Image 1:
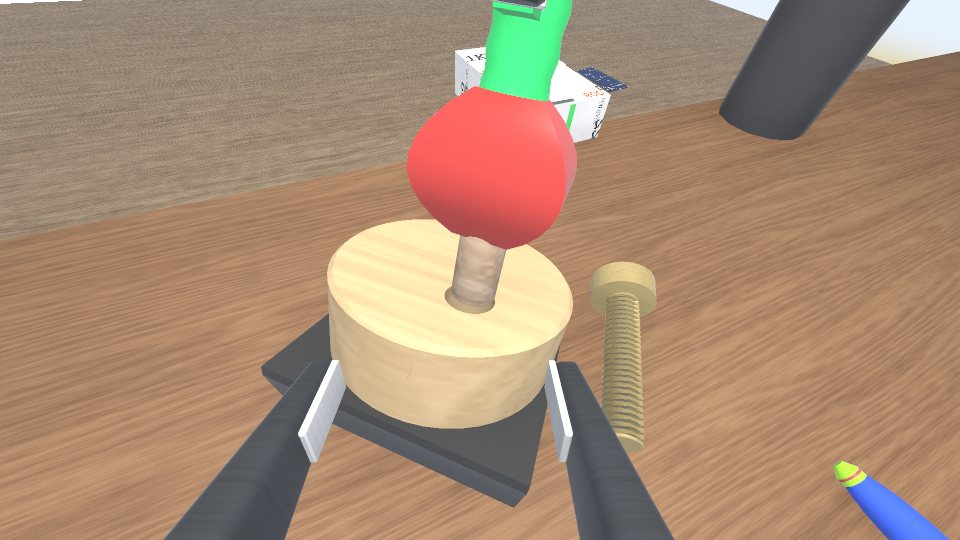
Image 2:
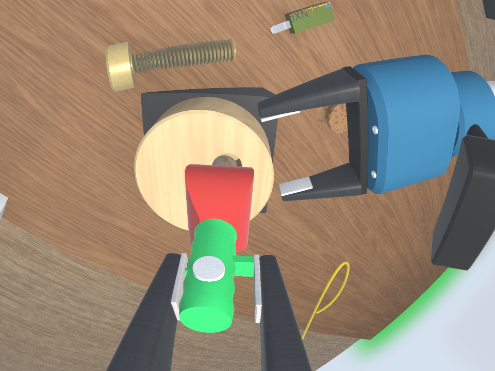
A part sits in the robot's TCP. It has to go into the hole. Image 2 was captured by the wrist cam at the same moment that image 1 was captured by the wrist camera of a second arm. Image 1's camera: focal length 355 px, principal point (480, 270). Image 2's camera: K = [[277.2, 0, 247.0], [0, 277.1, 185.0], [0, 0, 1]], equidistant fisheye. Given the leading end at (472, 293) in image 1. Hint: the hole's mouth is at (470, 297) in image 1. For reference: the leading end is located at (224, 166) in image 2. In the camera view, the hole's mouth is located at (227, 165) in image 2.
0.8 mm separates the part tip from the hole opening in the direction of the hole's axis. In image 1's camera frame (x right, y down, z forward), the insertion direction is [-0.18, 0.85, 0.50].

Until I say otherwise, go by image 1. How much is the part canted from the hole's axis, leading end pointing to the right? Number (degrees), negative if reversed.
0
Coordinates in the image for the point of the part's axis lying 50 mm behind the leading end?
(502, 147)
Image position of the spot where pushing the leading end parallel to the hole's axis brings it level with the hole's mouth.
(472, 295)
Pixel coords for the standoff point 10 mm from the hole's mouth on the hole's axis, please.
(474, 273)
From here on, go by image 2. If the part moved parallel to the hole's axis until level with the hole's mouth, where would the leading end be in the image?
(224, 165)
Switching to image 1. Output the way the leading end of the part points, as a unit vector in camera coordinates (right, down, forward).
[-0.18, 0.85, 0.50]
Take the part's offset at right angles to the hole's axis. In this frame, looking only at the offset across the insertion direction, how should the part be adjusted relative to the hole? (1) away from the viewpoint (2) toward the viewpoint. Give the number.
2
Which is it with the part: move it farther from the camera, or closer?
Move it closer to the camera, 1.7 mm.
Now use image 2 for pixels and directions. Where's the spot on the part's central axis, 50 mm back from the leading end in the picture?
(217, 215)
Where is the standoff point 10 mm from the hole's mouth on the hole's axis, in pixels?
(226, 173)
